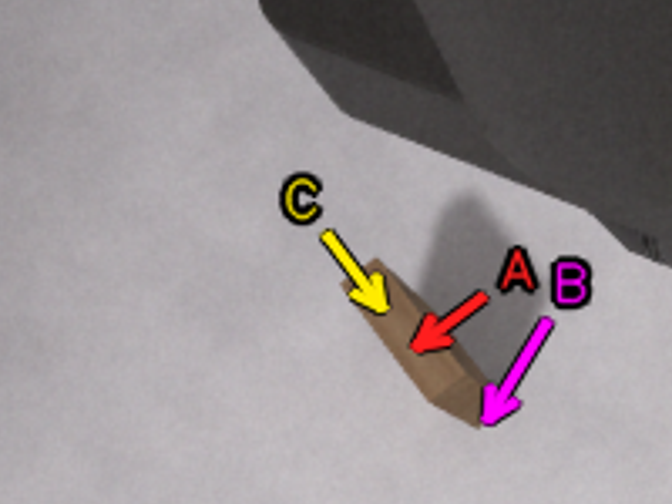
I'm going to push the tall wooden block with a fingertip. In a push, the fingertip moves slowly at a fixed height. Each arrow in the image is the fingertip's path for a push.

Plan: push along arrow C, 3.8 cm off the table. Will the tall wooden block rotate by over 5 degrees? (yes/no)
no
